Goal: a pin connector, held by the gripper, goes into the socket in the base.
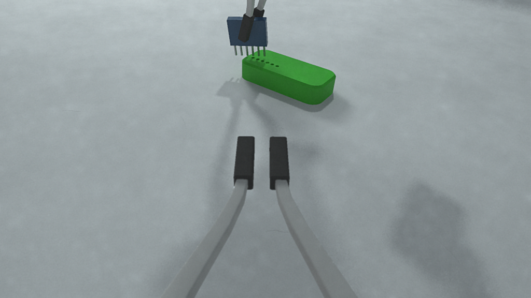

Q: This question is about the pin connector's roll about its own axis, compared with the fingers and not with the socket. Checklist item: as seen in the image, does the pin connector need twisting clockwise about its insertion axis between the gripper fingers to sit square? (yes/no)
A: Yes

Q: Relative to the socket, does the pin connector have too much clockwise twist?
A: No.

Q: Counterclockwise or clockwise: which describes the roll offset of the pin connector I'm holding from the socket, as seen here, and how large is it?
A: Counterclockwise, 27°.

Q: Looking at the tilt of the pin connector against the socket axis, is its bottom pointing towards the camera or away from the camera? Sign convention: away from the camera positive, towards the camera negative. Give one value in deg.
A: 10

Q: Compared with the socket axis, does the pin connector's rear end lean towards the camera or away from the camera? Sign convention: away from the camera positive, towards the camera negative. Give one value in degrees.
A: -10

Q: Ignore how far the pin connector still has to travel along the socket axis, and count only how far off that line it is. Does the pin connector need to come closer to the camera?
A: Yes.

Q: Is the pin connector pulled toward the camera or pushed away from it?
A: pushed

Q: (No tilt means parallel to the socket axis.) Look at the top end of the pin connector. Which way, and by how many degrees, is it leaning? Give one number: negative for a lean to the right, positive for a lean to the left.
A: +6°

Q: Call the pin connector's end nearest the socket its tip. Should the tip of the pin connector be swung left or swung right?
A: It should be swung left.

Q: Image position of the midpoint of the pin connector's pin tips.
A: (250, 55)

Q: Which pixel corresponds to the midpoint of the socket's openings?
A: (264, 61)

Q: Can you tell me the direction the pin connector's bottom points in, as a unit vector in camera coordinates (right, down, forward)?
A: [0.06, 0.66, 0.75]

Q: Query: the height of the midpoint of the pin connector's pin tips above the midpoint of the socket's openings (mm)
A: 1 mm

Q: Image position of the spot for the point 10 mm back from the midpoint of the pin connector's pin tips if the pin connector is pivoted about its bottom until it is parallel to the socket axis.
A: (250, 44)

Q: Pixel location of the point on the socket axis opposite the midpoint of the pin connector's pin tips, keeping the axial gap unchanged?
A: (265, 60)
